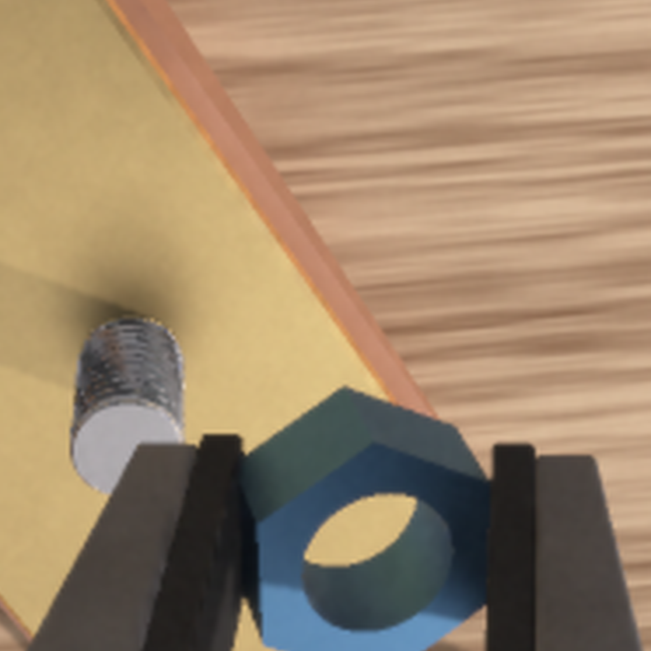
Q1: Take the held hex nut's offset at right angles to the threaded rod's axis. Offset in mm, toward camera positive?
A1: 12.2 mm
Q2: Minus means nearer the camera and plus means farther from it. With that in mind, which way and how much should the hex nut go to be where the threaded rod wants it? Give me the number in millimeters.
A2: +12.2 mm
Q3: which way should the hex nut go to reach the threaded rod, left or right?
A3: left
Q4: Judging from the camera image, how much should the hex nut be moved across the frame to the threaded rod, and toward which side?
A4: 13.4 mm toward the left
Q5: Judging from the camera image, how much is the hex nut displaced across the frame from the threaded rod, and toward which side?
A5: 13.4 mm toward the right
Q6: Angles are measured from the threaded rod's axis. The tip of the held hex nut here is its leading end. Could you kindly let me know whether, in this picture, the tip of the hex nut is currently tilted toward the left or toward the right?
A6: The tip is tilted toward the left.
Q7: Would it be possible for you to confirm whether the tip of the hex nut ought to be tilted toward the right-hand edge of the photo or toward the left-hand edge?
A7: It ought to be tilted toward the right-hand edge.
